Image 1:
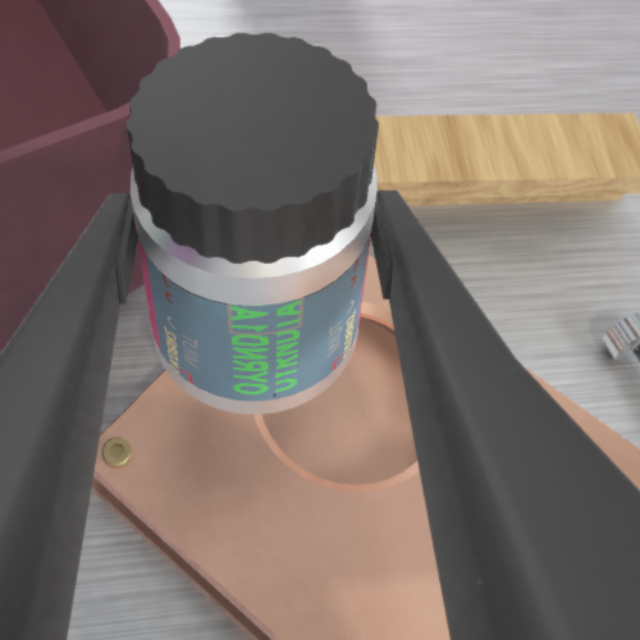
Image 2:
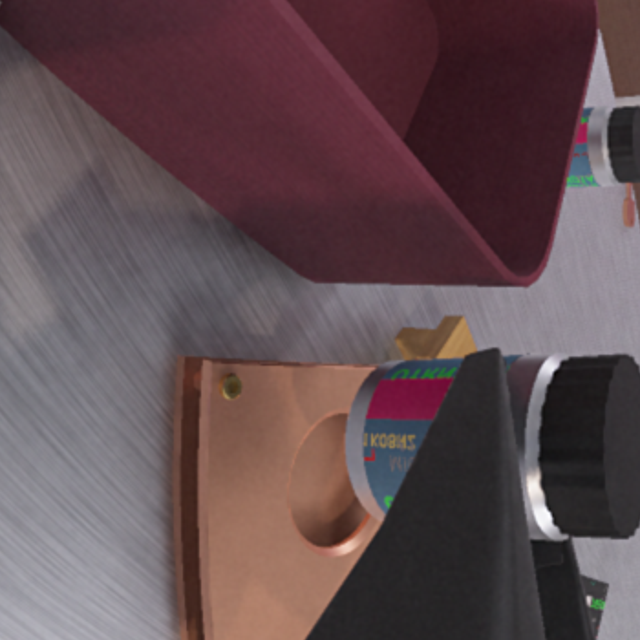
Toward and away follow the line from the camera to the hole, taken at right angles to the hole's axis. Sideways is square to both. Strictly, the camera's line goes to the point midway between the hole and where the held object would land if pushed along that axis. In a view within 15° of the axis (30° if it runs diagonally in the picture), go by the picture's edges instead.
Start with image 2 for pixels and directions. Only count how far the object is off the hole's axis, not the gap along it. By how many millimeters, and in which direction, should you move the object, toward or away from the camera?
18.4 mm away from the camera

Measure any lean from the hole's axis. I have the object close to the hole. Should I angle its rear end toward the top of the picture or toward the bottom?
Bottom

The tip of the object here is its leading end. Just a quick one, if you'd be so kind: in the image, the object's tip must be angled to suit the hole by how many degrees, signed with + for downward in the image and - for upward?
-6°

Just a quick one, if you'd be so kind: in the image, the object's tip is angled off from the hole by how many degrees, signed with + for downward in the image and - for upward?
+6°

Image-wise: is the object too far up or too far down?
Too far up

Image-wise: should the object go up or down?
Down

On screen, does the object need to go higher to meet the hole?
No
